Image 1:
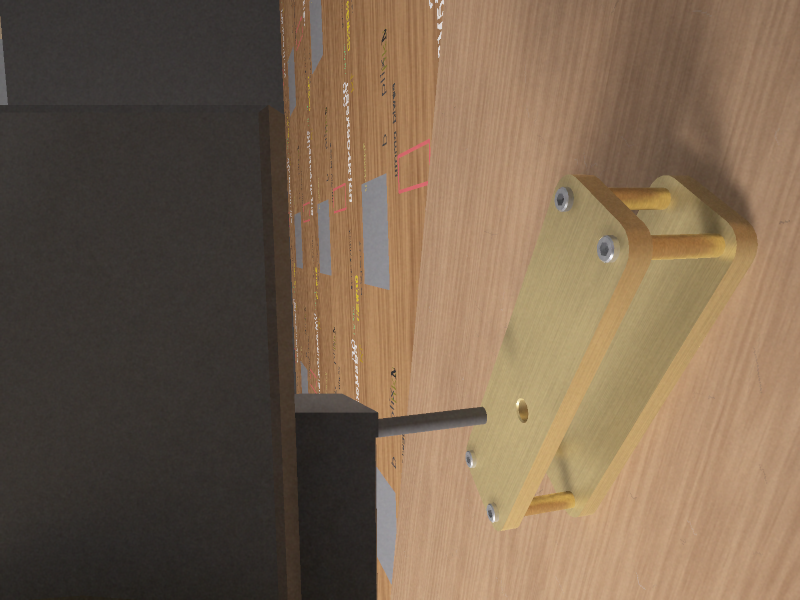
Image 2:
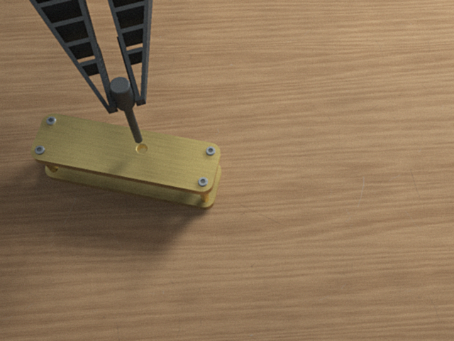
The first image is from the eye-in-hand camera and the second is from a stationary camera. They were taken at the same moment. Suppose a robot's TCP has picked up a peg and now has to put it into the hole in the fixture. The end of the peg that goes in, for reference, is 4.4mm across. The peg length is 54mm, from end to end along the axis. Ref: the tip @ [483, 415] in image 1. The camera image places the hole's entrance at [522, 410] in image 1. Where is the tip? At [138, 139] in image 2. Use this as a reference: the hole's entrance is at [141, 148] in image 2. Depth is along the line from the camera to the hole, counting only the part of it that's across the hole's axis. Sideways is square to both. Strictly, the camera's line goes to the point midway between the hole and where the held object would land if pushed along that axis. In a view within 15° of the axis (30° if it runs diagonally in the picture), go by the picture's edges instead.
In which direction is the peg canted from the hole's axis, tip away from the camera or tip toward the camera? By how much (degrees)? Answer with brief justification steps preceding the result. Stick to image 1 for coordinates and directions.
Tip at [483, 415]
20 mm back along its center line: [408, 424]
If it were straight, that would be at [408, 424]
The difference has a component of 0.0 px away from the camera
At about 1.15 px/mm, that's 0.0 / 1.15 = 0.0 mm
Its back end leans asin(0.0 / 20) = 0° that way
Final answer: 0°

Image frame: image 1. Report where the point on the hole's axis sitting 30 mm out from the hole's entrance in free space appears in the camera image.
[412, 423]

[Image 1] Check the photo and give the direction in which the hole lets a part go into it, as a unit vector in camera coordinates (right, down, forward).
[0.96, -0.05, 0.29]

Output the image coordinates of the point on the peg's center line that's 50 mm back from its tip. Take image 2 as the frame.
[121, 90]

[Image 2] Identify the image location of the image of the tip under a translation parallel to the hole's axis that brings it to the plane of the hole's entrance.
[141, 148]

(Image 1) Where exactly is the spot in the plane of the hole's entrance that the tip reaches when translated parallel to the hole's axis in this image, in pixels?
[522, 410]
